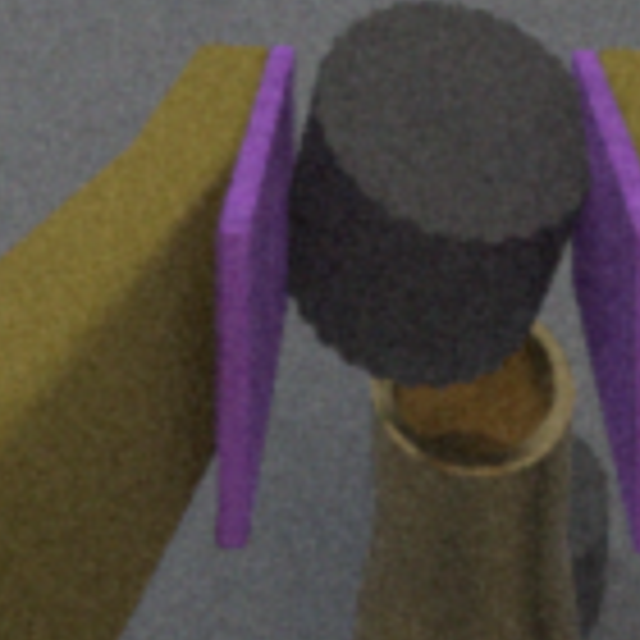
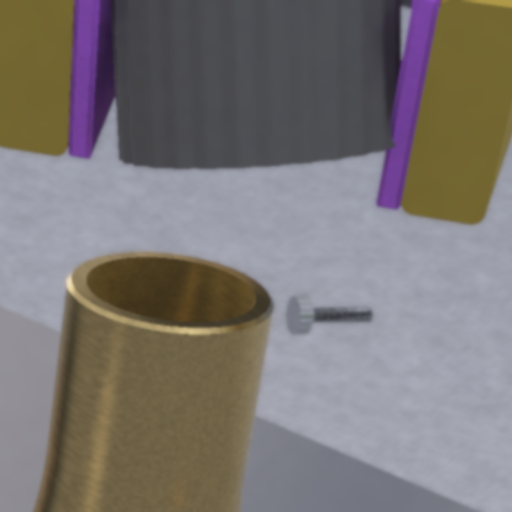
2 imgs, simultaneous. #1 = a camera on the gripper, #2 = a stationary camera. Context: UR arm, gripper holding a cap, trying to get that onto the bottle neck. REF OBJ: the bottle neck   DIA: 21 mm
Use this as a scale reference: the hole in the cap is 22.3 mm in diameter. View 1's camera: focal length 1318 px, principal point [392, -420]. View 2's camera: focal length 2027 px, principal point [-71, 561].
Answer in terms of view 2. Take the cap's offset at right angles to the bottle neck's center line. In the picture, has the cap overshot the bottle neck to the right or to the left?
It has overshot to the right.

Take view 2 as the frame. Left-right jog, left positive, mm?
6.4 mm

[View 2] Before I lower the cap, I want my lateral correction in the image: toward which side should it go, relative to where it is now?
The left.

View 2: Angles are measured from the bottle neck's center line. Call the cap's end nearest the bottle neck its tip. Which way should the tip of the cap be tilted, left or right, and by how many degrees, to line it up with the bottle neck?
Left, 11 degrees

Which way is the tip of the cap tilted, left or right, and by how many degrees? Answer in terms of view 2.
Right, 11 degrees

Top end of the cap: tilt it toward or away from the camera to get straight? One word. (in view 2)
toward

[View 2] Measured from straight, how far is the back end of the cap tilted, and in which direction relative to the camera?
10°, away from the camera

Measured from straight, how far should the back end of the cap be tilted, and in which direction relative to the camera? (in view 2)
10°, toward the camera

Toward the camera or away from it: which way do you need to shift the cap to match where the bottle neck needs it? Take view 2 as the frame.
Away

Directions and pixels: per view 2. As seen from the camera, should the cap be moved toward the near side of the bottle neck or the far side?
far
